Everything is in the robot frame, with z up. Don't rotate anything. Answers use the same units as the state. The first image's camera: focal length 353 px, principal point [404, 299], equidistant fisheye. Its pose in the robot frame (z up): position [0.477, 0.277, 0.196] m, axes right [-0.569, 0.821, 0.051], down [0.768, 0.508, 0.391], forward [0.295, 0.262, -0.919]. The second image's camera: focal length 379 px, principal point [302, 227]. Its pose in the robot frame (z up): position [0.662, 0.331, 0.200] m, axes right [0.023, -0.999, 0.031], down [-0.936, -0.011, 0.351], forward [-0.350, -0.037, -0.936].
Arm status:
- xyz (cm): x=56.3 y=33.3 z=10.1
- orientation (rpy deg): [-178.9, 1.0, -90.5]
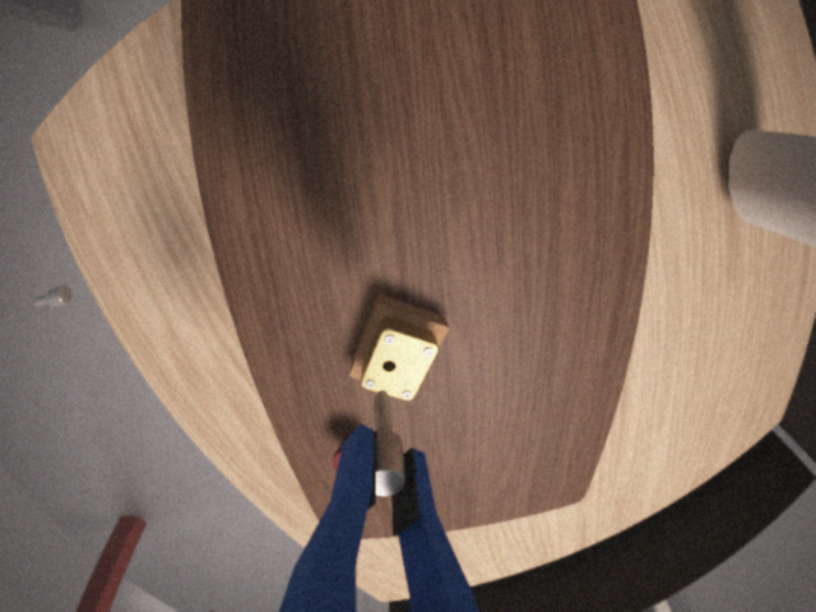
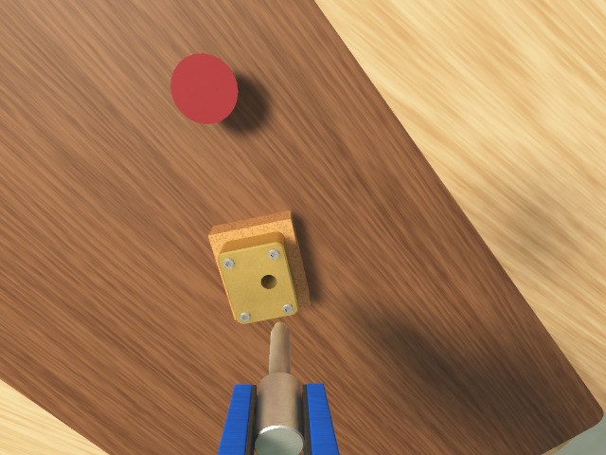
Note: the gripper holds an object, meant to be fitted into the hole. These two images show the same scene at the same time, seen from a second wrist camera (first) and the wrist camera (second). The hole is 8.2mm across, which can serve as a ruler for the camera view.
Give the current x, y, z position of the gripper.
x=56.3 y=33.3 z=10.1

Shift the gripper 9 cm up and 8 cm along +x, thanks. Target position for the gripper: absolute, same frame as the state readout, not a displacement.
x=64.3 y=33.3 z=19.1
